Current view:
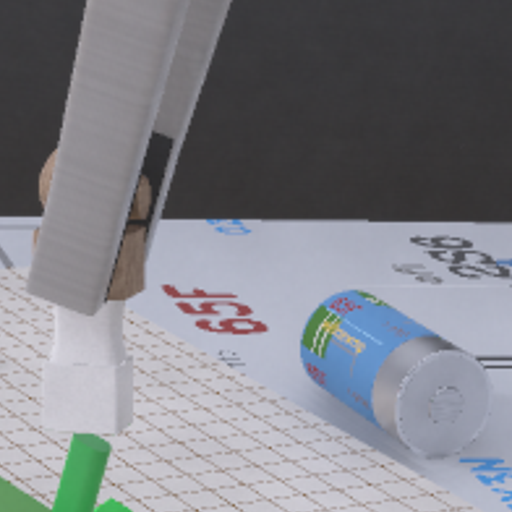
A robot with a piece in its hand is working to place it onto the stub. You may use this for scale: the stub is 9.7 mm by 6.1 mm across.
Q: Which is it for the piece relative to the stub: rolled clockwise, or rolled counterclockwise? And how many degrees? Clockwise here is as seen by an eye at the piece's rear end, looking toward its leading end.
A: 20° counterclockwise

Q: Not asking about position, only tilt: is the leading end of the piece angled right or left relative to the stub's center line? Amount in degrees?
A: 15° right

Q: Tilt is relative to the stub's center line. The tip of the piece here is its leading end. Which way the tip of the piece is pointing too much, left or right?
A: It points too much to the right.

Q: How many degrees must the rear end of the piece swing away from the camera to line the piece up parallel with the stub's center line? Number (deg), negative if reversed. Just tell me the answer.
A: -13

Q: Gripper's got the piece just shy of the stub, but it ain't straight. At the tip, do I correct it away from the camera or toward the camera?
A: Away

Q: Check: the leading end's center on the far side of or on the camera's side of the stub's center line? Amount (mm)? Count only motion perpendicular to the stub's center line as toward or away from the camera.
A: 7 mm to the camera's side

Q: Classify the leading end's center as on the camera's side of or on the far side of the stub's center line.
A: Camera's side

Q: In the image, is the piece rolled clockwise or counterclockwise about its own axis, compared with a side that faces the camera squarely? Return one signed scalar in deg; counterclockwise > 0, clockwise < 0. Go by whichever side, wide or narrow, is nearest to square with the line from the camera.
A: -17

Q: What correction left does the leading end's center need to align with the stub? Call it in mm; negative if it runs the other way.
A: -2

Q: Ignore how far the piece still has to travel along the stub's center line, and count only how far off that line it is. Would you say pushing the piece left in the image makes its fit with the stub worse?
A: Yes

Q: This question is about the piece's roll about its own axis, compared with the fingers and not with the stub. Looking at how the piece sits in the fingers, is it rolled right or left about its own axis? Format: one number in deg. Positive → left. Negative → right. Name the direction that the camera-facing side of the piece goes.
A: -1

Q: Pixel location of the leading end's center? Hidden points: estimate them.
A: (87, 426)

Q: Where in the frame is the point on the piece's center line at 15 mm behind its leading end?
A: (88, 359)

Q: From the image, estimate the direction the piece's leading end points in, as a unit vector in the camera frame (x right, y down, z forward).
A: [-0.01, 1.00, 0.02]

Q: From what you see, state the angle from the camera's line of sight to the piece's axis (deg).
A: 78

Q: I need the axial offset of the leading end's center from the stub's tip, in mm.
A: 6

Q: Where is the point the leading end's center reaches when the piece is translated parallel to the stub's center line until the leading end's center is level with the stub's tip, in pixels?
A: (80, 451)
